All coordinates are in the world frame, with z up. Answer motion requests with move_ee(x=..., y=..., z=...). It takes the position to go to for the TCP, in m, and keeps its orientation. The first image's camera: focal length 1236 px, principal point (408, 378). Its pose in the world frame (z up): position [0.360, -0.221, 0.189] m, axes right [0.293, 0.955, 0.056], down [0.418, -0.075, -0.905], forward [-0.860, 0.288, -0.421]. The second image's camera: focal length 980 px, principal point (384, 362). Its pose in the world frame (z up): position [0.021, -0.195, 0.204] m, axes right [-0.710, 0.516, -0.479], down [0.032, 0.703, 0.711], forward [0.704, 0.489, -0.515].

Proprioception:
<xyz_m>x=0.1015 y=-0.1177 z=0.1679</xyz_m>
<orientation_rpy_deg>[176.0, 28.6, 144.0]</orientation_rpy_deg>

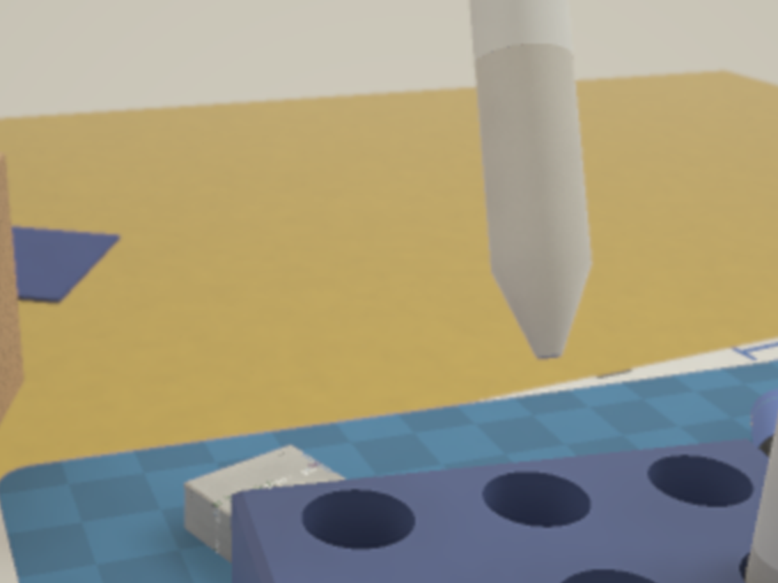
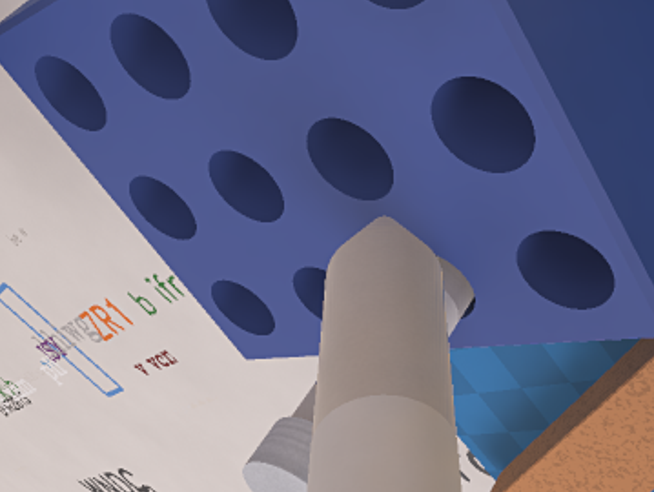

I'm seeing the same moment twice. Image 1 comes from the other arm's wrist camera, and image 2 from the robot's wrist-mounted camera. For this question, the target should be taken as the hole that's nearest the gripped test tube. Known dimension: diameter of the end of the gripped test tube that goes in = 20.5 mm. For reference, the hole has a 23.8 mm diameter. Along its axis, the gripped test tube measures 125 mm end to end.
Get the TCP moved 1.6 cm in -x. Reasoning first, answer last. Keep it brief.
Now at x=0.1015 y=-0.1177 z=0.1679
Move by x=-0.0160 y=0.0000 z=0.0000
x: 0.1015 - 0.0160 = 0.0855
y: -0.1177 + 0.0000 = -0.1177
z: 0.1679 + 0.0000 = 0.1679
So: move_ee(x=0.0855, y=-0.1177, z=0.1679)
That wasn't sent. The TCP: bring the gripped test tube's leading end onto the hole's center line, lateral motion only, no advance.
move_ee(x=0.0984, y=-0.1153, z=0.1679)
